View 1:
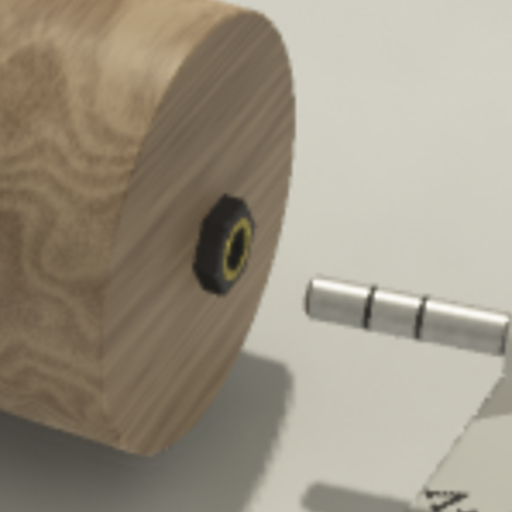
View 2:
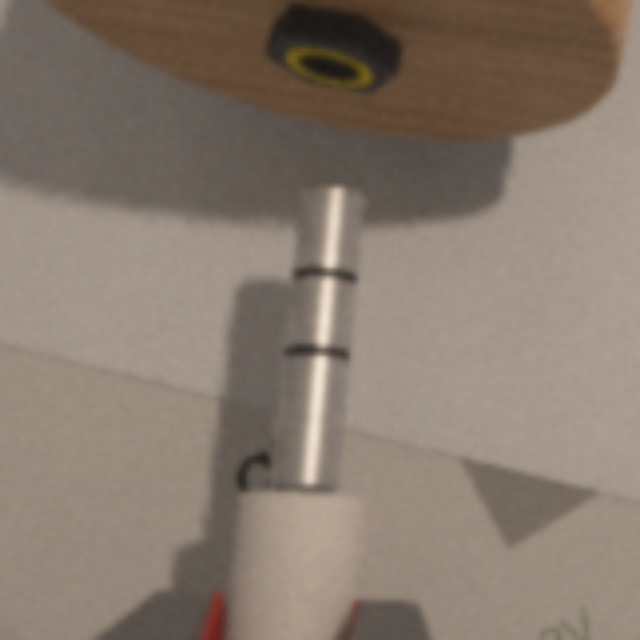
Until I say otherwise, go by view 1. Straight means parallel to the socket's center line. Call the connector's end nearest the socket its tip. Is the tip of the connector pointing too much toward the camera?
Yes
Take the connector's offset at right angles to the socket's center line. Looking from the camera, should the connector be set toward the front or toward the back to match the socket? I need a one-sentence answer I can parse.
It should be set toward the front.
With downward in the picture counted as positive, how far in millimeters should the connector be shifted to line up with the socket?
-3 mm
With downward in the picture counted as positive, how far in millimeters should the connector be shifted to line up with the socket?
-3 mm
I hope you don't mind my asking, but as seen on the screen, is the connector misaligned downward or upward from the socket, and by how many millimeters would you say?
Downward, 3 mm
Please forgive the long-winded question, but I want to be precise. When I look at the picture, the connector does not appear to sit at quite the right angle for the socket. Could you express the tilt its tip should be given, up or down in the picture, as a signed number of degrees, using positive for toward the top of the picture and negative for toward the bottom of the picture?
+5°
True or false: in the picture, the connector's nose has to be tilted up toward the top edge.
True
